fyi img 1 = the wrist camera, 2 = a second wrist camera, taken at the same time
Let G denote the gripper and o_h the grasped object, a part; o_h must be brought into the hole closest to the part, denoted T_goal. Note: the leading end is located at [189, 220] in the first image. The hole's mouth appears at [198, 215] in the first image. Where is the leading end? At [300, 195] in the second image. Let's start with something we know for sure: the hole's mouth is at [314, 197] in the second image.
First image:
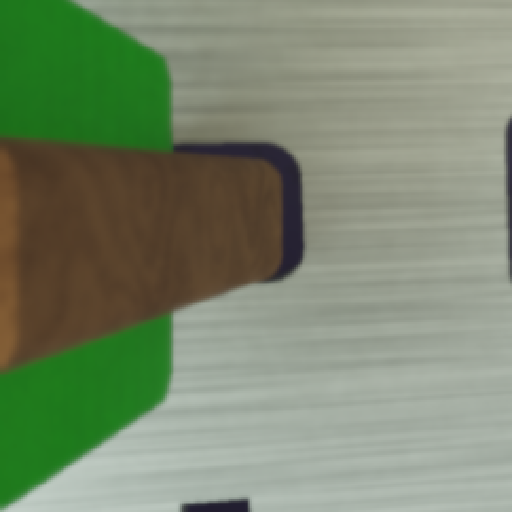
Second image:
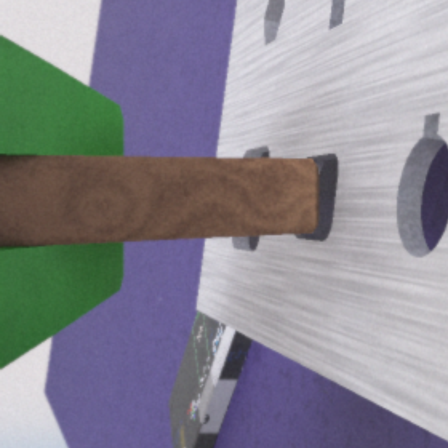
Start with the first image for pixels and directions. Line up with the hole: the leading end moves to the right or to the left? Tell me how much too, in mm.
0 mm

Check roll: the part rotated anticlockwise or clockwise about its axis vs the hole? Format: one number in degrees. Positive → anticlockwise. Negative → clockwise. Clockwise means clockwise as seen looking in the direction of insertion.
-2

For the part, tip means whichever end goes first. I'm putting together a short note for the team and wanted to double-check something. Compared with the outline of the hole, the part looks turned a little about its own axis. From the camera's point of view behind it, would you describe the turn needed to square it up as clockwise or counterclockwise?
Counterclockwise

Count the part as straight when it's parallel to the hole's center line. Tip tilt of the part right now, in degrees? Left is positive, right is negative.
-3°

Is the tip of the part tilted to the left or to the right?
The tip is tilted to the right.

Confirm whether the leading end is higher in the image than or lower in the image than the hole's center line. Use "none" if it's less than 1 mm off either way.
none

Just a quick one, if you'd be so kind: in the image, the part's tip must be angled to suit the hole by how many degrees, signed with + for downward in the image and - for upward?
-8°

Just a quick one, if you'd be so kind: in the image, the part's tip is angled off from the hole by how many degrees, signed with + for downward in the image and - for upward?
+8°

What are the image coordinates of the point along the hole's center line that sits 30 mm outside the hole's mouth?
[131, 279]

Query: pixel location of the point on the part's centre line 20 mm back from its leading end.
[130, 226]

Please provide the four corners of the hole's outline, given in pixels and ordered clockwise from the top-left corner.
[84, 145], [299, 140], [306, 281], [94, 291]

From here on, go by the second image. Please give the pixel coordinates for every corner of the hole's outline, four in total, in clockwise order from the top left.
[301, 158], [340, 152], [330, 242], [291, 237]

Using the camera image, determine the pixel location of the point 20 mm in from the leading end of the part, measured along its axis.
[160, 197]

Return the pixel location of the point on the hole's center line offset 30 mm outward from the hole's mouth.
[99, 170]

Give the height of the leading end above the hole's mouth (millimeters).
2

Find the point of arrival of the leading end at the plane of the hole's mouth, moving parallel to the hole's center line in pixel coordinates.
[315, 196]

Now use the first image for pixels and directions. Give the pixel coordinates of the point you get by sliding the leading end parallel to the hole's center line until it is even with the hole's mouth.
[193, 216]
